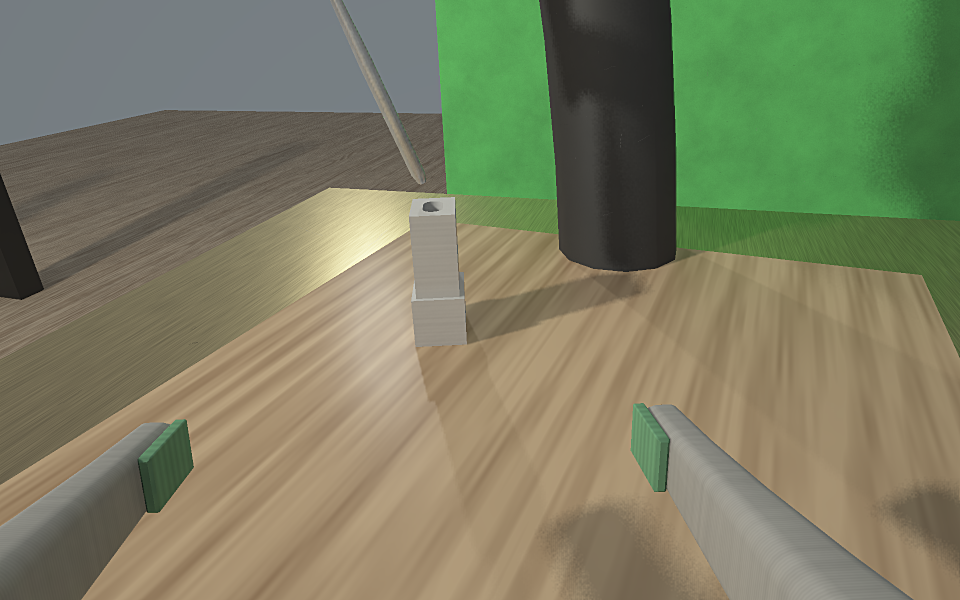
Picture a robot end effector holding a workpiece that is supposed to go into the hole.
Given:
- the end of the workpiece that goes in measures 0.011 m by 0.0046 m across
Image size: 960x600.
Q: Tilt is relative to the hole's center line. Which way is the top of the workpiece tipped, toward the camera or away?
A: away
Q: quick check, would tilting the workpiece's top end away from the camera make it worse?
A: yes
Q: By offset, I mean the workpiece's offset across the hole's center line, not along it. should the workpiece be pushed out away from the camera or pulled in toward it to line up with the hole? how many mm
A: pulled in toward the camera, 11.8 mm
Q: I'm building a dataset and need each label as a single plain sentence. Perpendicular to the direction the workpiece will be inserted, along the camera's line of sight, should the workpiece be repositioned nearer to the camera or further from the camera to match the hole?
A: It should be repositioned nearer to the camera.
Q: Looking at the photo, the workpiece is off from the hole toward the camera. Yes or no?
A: No
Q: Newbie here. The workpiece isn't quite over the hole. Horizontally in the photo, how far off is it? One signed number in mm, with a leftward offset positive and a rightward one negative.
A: +3.7 mm
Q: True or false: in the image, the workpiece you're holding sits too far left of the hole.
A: True
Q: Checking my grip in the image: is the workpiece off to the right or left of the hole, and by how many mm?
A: Left, 3.7 mm
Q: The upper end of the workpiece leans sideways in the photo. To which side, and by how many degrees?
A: Left, 20.8°
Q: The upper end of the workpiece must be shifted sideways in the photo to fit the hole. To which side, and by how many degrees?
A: Right, 20.8°
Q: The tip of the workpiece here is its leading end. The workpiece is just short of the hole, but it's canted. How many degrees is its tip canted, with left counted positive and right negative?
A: -20.8°
